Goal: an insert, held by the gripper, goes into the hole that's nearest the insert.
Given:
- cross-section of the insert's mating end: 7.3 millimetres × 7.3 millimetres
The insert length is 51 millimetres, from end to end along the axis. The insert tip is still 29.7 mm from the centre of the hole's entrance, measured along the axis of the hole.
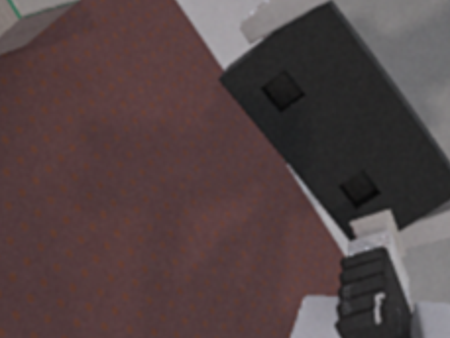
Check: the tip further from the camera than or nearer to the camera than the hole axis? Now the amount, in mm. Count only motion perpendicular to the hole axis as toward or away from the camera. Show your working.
Tip at [378, 227], hole at [359, 190]
Gap along the axis ≈ 29.7 mm
Pushed straight in, it lands at [373, 178]
Its miss has a component of 10.4 px nearer to the camera
Scale that way ≈ 3.55 px/mm
Offset = 10.4 / 3.55 = 2.9 mm
Answer: 2.9 mm nearer
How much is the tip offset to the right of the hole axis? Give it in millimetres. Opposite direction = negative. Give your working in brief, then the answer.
Tip at [378, 227], hole at [359, 190]
Gap along the axis ≈ 29.7 mm
Pushed straight in, it lands at [373, 178]
Its miss has a component of 14.4 px to the right
Scale that way ≈ 3.82 px/mm
Offset = 14.4 / 3.82 = 3.8 mm
Answer: 3.8
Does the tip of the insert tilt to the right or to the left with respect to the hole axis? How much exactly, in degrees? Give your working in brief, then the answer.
Tip at [378, 227]
30 mm back along its center line: [379, 299]
If it were straight, that would be at [384, 296]
The difference has a component of 6.1 px to the left
At about 5.36 px/mm, that's 6.1 / 5.36 = 1.1 mm
Its tail end leans asin(1.1 / 30) = 2° that way, so its tip points to the right
Answer: 2° right
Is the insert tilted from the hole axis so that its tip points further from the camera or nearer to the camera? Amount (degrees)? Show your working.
If it were straight, the insert would be seen about 25° from end-on
It's seen about 27° from end-on
Its tail end leans 27 - 25 = 2° further from the camera, so its tip points nearer to the camera
Answer: 2° nearer
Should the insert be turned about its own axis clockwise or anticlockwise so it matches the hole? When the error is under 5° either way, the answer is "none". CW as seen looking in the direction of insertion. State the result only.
Anticlockwise
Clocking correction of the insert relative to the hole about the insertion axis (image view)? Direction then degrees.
CCW 15 deg
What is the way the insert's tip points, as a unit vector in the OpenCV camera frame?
[0.14, -0.52, 0.84]
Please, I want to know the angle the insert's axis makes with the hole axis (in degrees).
3
